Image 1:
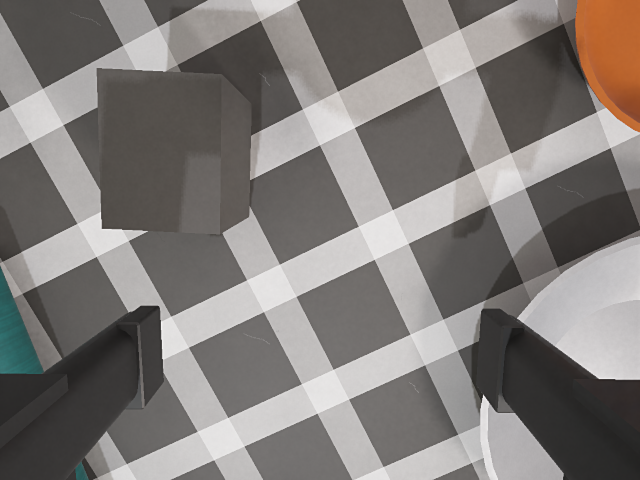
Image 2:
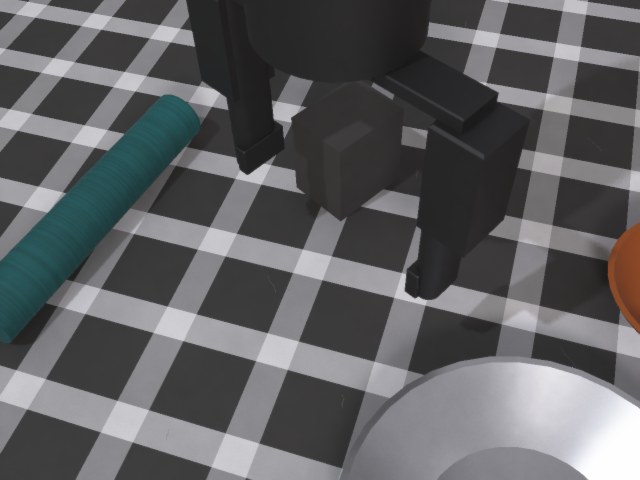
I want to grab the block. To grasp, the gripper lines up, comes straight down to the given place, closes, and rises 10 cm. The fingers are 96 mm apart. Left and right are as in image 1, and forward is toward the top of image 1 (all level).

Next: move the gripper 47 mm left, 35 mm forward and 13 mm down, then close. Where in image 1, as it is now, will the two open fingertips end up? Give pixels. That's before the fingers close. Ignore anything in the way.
[26, 225] and [323, 227]

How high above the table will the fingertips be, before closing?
47 mm

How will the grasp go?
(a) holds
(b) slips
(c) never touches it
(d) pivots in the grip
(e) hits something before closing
a
